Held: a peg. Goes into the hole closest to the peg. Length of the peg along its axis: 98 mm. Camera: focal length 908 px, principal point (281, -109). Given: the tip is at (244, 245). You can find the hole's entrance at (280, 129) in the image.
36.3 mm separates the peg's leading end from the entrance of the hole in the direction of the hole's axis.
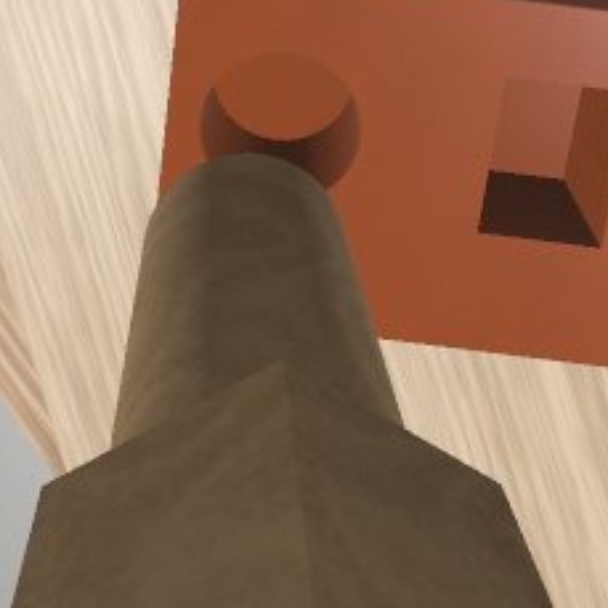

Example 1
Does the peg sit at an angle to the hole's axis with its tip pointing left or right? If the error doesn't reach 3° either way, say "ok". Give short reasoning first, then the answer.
Tip at (244, 245)
50 mm back along its center line: (260, 475)
If it were straight, that would be at (213, 523)
The difference has a component of 42.2 px right
At about 9.65 px/mm, that's 42.2 / 9.65 = 4.4 mm
Its rear end leans asin(4.4 / 50) = 5° that way, so its tip points left
So: left

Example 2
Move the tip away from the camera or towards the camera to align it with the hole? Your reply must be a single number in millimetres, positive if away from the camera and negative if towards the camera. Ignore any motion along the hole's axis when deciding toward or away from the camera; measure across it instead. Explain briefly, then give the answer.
Tip at (244, 245), hole at (280, 129)
Gap along the axis ≈ 36.3 mm
Pushed straight in, it lands at (256, 138)
Its miss has a component of 10.6 px away from the camera
Scale that way ≈ 4.71 px/mm
Offset = 10.6 / 4.71 = 2.3 mm
So: -2.3

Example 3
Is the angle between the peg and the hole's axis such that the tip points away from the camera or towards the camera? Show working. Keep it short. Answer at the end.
If it were straight, the peg would be seen about 33° from end-on
It's seen about 26° from end-on
Its rear end leans 33 - 26 = 7° towards the camera, so its tip points away from the camera
So: away
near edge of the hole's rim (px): (286, 53)
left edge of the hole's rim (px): (199, 122)
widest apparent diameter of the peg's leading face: 174 px
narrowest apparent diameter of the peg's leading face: 165 px
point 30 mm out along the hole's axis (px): (275, 212)
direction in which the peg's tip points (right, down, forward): [-0.07, -0.09, 0.99]
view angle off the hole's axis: 26°
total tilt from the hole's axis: 8°
